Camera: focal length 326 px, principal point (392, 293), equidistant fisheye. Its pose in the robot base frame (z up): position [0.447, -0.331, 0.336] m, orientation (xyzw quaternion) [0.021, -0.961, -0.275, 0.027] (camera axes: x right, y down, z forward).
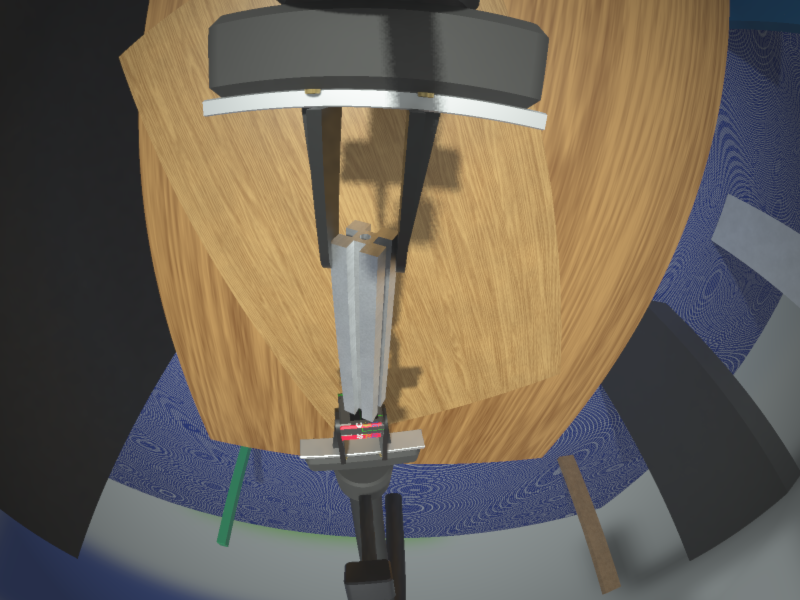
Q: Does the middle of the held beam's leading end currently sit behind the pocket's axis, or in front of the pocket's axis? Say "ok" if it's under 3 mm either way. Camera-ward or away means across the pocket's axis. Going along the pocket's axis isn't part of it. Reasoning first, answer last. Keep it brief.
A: Tip at (365, 404), pocket at (362, 407)
Gap along the axis ≈ 23.1 mm
Pushed straight in, it lands at (365, 419)
Its miss has a component of 12.0 px toward the viewer
Scale that way ≈ 1.2 px/mm
Offset = 12.0 / 1.2 = 10.0 mm
Final answer: in front

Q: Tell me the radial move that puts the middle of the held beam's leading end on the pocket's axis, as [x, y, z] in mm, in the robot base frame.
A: [2.0, -1.6, -9.8]

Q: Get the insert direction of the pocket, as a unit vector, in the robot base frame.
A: [0.00, 0.99, -0.17]

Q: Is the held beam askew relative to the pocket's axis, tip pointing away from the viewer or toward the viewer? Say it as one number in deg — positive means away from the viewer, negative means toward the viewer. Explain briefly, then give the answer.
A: If it were straight, the held beam would be seen about 29° from end-on
It's seen about 29° from end-on
Its rear end leans 29 - 29 = 0°
Final answer: 0

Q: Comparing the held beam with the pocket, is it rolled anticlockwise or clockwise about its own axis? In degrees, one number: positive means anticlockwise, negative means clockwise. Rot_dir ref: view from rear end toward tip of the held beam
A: -32

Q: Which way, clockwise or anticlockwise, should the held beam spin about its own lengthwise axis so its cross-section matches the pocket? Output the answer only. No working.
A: anticlockwise

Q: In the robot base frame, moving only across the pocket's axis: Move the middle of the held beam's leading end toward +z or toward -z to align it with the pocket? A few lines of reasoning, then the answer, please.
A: Move to the right ≈ -1.6 mm, along [-1.00, -0.01, -0.04]
Move away from the viewer ≈ 10.0 mm, along [0.04, -0.17, -0.99]
z: -1.6 × -0.04 + 10.0 × -0.99 = -9.8 mm
Final answer: -z

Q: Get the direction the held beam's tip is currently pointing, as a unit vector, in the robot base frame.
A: [0.00, 0.99, -0.17]

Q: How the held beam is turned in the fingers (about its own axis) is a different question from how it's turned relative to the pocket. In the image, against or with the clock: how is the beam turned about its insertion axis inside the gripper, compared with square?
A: with the clock

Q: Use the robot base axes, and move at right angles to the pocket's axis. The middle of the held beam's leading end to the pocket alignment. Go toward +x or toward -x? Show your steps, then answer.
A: Move to the right ≈ -1.6 mm, along [-1.00, -0.01, -0.04]
Move away from the viewer ≈ 10.0 mm, along [0.04, -0.17, -0.99]
x: -1.6 × -1.0 + 10.0 × 0.04 = 2.0 mm
Final answer: +x

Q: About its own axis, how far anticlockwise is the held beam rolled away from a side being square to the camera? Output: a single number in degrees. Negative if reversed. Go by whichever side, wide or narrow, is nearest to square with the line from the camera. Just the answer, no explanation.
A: -27

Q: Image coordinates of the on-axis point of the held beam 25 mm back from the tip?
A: (364, 384)

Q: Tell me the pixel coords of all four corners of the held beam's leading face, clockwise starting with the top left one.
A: (358, 387), (385, 398), (372, 422), (344, 410)

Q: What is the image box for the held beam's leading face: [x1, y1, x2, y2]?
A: [344, 387, 385, 422]

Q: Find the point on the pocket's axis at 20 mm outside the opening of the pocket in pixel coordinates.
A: (362, 393)

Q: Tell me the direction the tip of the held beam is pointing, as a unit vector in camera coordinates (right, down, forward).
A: [-0.06, 0.75, 0.66]

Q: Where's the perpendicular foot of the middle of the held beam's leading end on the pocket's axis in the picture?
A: (362, 391)

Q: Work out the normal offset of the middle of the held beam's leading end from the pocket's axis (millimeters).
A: 10.1
